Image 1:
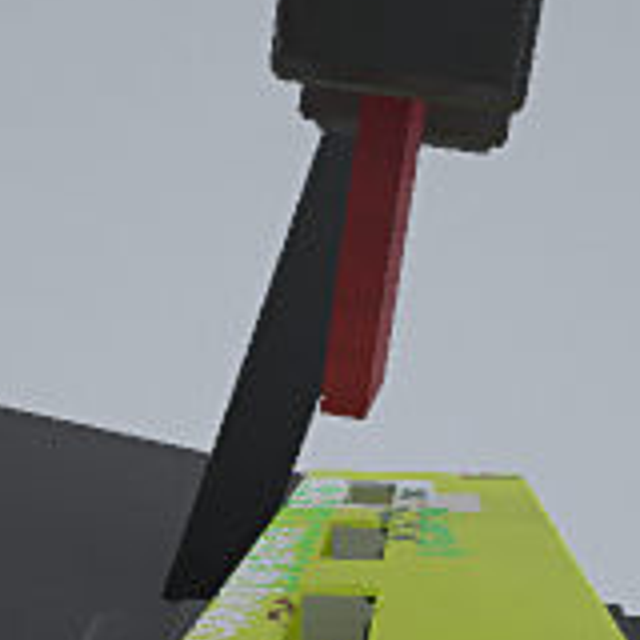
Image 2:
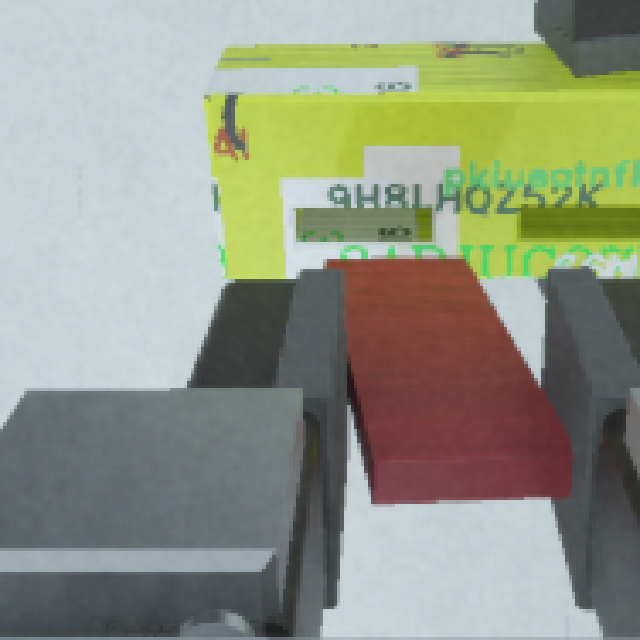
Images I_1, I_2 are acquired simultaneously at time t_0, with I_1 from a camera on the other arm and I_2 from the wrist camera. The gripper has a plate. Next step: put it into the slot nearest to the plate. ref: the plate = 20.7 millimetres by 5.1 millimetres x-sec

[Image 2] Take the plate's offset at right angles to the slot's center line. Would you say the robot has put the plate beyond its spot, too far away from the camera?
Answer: Yes
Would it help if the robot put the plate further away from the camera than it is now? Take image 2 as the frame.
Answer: No
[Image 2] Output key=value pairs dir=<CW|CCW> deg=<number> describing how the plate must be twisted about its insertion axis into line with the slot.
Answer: dir=CCW deg=3
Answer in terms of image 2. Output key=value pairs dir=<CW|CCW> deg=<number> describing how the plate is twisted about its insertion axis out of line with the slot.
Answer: dir=CW deg=3
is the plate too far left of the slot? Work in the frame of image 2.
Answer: no
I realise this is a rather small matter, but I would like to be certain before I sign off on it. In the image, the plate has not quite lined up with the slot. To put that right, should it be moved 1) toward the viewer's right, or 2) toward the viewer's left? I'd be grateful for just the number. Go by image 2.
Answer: 2
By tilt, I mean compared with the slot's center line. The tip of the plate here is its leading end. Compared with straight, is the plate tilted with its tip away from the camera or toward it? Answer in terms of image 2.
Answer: It's tilted with its tip away from the camera.
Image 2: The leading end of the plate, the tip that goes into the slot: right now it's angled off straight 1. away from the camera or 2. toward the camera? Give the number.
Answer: 1
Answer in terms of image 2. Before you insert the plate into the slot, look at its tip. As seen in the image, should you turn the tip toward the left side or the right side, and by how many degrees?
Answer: The right side, 8 degrees
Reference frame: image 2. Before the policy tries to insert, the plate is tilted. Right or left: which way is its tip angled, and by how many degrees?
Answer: Left, 8 degrees
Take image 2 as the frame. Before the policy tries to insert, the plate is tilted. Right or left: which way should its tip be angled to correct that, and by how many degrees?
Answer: Right, 8 degrees
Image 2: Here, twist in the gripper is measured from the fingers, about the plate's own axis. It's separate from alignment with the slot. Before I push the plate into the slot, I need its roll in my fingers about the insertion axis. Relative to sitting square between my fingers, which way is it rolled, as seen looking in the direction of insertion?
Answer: Clockwise
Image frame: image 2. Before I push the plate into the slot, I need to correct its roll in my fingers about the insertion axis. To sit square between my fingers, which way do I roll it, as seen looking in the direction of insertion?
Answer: Counterclockwise
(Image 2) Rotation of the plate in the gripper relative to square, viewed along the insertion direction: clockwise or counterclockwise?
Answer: Clockwise
